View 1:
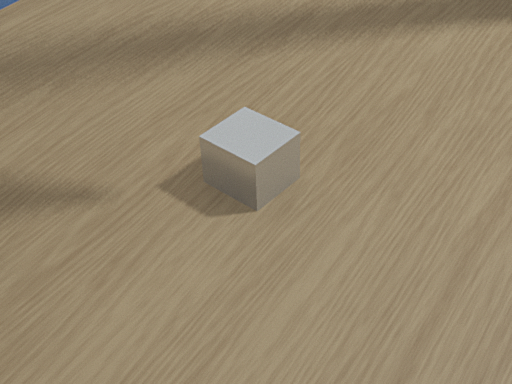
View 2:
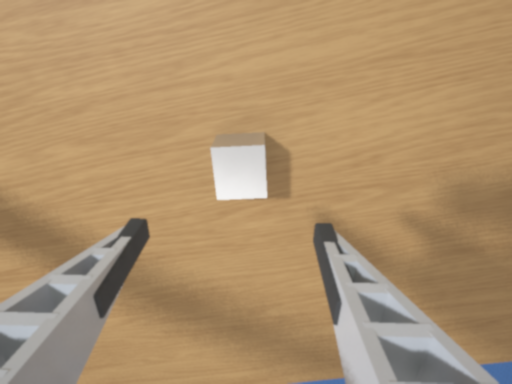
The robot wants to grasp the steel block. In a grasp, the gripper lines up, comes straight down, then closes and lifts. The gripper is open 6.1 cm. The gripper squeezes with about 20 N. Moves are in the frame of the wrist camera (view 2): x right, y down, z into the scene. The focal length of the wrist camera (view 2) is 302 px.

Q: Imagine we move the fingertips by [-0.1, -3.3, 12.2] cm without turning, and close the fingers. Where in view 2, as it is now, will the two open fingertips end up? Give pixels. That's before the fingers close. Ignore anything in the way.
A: [204, 166] and [282, 168]

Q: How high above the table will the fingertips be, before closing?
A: 1.3 cm

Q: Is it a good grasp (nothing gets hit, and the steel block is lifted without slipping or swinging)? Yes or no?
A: Yes
